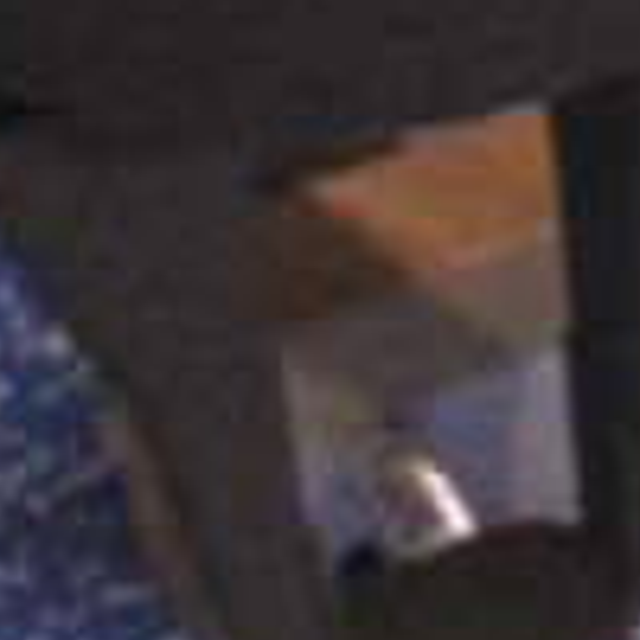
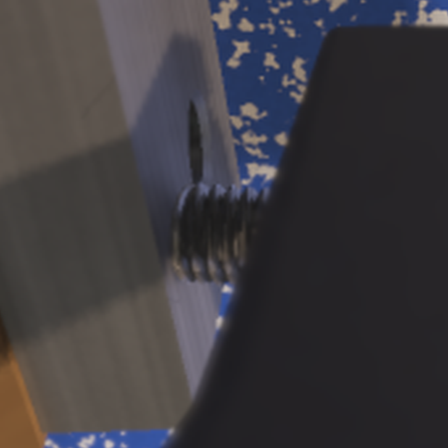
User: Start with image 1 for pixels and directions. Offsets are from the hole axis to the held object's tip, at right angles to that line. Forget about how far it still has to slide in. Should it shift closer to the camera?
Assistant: No
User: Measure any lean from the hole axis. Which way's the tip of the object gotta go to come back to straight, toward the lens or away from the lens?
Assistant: Toward
